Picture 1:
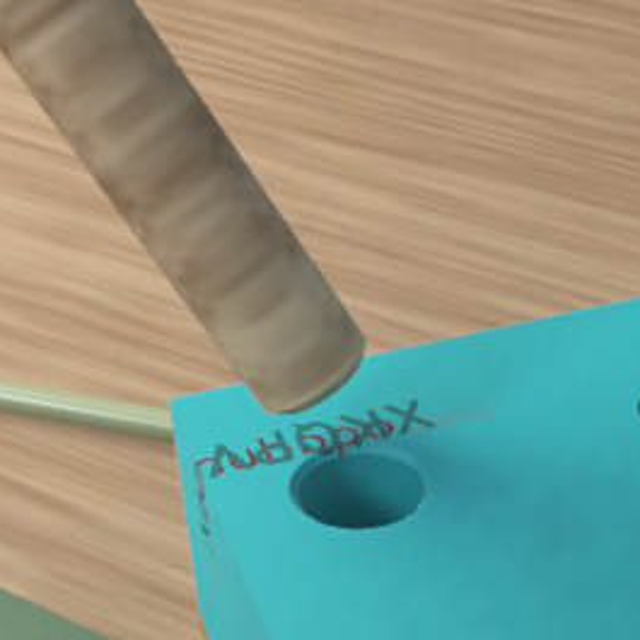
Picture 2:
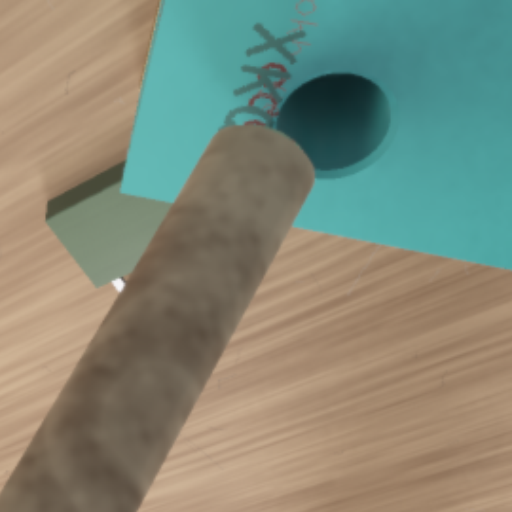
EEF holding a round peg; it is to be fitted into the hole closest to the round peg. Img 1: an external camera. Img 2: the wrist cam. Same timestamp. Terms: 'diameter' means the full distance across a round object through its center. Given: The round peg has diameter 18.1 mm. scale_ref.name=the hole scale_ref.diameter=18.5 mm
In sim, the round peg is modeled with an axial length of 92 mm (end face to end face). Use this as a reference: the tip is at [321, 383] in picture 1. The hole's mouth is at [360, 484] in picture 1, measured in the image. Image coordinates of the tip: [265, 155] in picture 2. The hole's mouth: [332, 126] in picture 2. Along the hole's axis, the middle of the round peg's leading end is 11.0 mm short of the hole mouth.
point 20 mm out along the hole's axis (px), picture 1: [354, 366]
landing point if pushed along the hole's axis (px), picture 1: [325, 446]
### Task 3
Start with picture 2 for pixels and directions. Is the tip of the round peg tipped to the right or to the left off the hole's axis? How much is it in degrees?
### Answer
26.2° right
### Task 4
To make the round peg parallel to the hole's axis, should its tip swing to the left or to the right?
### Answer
left
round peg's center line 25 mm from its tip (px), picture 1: [222, 243]
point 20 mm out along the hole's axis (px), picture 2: [341, 187]
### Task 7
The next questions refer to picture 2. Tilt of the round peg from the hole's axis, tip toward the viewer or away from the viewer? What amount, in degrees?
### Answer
18.7° toward
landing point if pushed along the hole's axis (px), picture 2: [264, 124]
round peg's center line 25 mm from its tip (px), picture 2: [198, 272]
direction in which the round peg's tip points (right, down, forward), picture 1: [0.55, 0.75, 0.36]
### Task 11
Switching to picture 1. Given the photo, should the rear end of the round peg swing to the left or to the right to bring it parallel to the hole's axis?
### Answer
right
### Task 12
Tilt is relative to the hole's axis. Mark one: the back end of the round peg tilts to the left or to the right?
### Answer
left
